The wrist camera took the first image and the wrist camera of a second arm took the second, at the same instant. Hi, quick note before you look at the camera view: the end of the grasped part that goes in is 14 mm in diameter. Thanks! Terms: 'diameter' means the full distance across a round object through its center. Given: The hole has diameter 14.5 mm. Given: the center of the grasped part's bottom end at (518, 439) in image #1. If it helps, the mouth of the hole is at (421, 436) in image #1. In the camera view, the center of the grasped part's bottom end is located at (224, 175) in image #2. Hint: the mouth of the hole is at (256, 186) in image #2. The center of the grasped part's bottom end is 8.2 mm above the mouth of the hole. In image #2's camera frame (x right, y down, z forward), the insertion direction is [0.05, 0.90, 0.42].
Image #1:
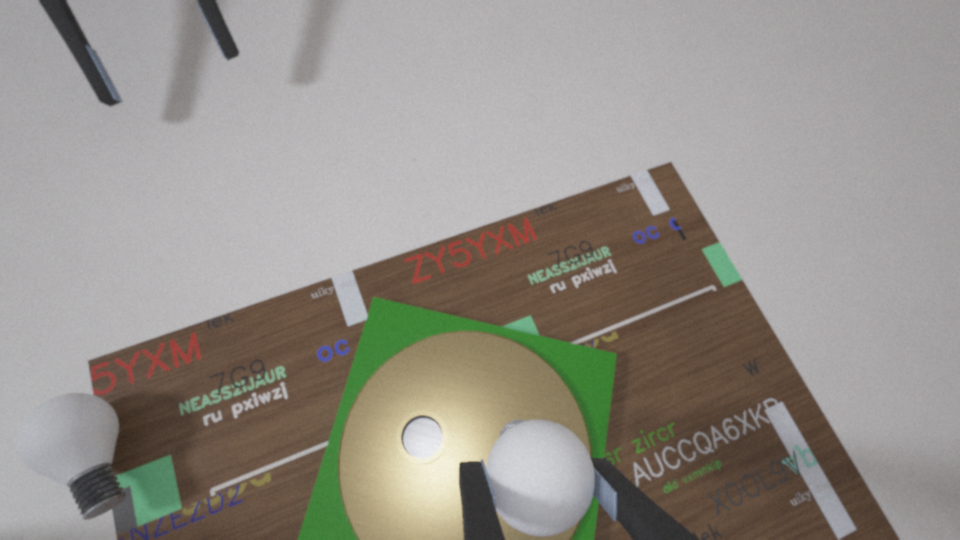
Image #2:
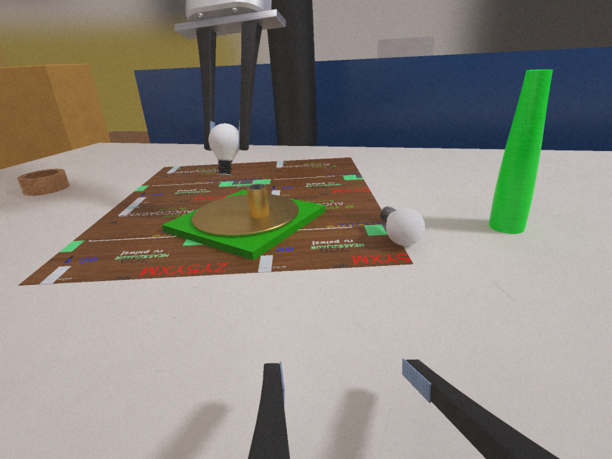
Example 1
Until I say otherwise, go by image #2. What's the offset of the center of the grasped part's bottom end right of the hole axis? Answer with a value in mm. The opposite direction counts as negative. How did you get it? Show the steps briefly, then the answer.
Leading end at (224, 175), hole at (256, 186)
Gap along the axis ≈ 8.2 mm
Pushed straight in, it lands at (226, 183)
Its miss has a component of 29.9 px left
Scale that way ≈ 1.11 px/mm
Offset = 29.9 / 1.11 = 26.9 mm
Answer: -26.9

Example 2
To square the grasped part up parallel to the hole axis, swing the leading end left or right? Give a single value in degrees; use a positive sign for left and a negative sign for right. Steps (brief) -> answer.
Leading end at (224, 175)
30 mm back along its center line: (225, 142)
If it were straight, that would be at (220, 142)
The difference has a component of 5.1 px right
At about 1.13 px/mm, that's 5.1 / 1.13 = 4.5 mm
Its upper end leans asin(4.5 / 30) = 9° that way, so its leading end points left
Answer: -9

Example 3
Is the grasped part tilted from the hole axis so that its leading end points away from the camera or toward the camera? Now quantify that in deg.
Toward, 19°

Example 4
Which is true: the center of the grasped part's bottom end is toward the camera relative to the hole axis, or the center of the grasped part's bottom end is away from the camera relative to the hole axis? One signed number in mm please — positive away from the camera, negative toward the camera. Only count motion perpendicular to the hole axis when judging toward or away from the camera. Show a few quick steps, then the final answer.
Leading end at (224, 175), hole at (256, 186)
Gap along the axis ≈ 8.2 mm
Pushed straight in, it lands at (226, 183)
Its miss has a component of 6.1 px away from the camera
Scale that way ≈ 0.33 px/mm
Offset = 6.1 / 0.33 = 18.5 mm
Answer: +18.5
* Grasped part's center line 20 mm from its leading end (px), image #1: (530, 460)
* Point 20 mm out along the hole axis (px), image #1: (420, 433)
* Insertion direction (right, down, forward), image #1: [-0.08, 0.35, 0.93]
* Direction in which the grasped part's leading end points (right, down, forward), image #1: [-0.11, 0.01, 0.99]
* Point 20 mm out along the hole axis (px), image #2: (254, 165)
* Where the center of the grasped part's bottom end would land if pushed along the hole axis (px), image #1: (514, 440)

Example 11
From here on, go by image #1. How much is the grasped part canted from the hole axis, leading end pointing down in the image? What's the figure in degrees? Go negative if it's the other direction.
-20

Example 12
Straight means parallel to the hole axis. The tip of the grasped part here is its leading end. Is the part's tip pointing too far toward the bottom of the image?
No

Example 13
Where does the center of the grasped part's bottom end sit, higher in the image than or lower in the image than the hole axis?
Lower

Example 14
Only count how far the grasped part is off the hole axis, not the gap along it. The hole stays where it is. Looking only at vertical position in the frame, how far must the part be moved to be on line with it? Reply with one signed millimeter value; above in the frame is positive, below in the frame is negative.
+1.2 mm
